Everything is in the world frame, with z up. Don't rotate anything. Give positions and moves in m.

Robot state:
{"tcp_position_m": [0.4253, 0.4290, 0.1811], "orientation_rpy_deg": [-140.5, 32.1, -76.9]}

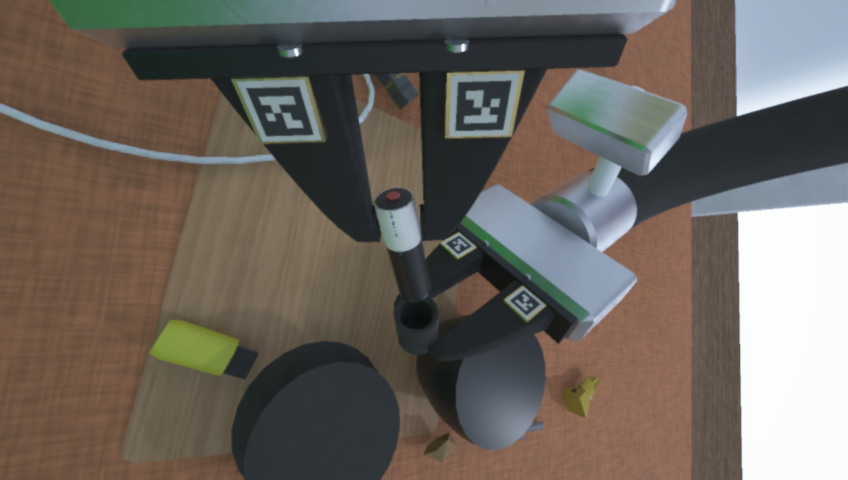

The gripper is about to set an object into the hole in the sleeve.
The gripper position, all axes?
[0.4253, 0.4290, 0.1811]
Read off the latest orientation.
[-140.5, 32.1, -76.9]
